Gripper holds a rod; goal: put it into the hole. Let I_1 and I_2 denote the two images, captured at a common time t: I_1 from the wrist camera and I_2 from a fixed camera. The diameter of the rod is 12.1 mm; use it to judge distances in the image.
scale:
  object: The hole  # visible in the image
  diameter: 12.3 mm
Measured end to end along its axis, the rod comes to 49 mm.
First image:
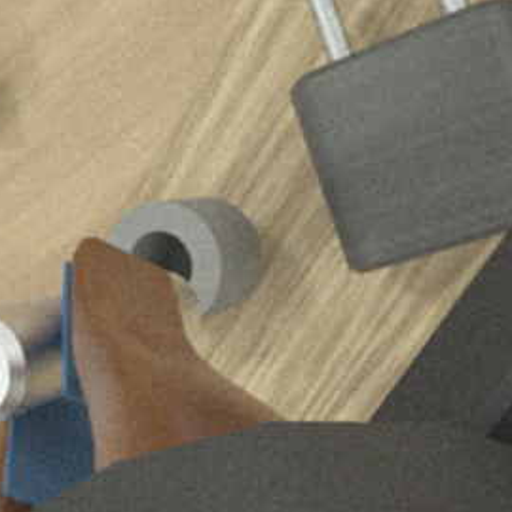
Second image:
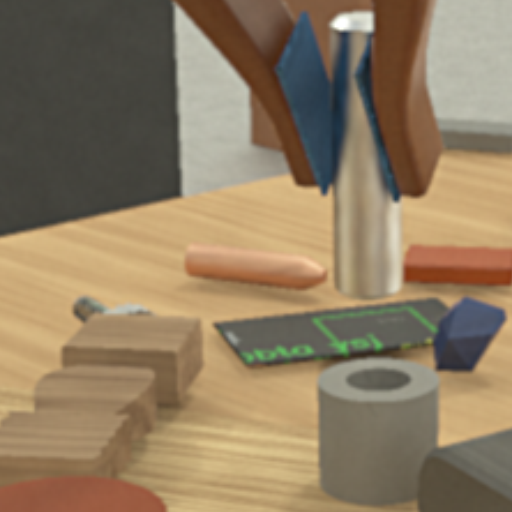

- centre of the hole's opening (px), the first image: (160, 265)
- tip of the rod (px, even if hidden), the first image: (166, 310)
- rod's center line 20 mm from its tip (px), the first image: (102, 330)
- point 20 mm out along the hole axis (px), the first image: (104, 277)
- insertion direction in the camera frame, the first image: [0.51, -0.04, 0.86]
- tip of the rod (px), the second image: (368, 292)
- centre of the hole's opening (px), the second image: (378, 379)
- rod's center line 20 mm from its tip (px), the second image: (367, 182)
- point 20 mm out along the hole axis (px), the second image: (378, 277)
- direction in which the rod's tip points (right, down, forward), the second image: [-0.03, 0.95, 0.31]
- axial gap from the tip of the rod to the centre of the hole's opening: 21.0 mm
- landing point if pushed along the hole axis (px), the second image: (369, 402)
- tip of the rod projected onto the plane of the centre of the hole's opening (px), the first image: (219, 293)

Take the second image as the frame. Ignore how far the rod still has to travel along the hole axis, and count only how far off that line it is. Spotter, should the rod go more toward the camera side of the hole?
No

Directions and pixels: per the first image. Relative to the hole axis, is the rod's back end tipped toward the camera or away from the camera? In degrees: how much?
0 deg

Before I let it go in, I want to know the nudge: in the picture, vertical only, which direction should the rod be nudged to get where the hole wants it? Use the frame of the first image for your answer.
Up

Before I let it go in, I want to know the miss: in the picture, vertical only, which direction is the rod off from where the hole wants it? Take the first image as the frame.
Down
